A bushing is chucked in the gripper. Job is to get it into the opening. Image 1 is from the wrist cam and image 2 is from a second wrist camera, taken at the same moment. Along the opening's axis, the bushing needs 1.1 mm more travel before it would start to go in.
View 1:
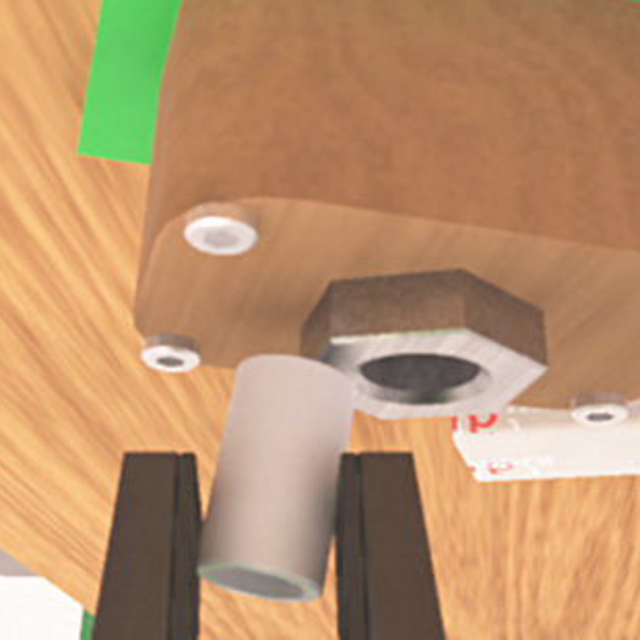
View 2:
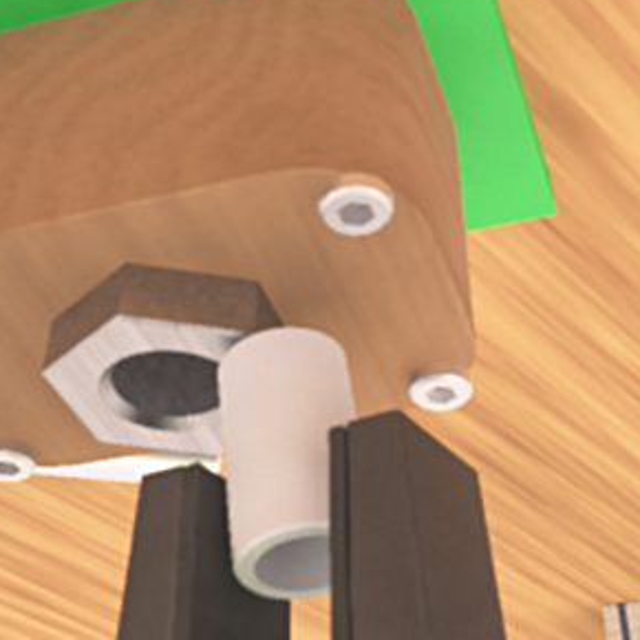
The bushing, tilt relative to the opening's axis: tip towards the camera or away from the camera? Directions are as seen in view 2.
away
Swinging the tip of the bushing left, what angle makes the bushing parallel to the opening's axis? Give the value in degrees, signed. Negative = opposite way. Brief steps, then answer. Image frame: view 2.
Tip at (282, 369)
20 mm back along its center line: (305, 552)
If it were straight, that would be at (275, 559)
The difference has a component of 29.0 px right
At about 11.28 px/mm, that's 29.0 / 11.28 = 2.6 mm
Its rear end leans asin(2.6 / 20) = 7° that way, so its tip points left
Answer: -7
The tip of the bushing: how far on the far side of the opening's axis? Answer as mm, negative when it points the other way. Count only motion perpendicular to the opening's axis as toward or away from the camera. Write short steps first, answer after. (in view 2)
View 2: tip at (282, 369), opening at (171, 392)
View 1: tip at (296, 381), opening at (419, 380)
Let g be the gap along the axis, d the offset away from view 2's camera, and s the offset to the right in view 2
s ≈ 11.1 mm
In view 2 it looks -3.2 mm out along the axis: 0.84 g + 0.54 d - 0.03 s = -3.2
In view 1 it looks 0.2 mm out along the axis: 0.93 g - 0.27 d - 0.24 s = 0.2
Solving: g = 1.1 mm, d = -7.0 mm
Answer: -7.0
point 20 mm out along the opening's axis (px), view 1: (423, 574)
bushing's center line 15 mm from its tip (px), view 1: (269, 521)
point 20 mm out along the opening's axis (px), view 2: (151, 577)
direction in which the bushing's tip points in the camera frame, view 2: [-0.12, -0.66, 0.74]
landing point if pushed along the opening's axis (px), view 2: (282, 360)
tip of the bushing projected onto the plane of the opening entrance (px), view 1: (296, 372)
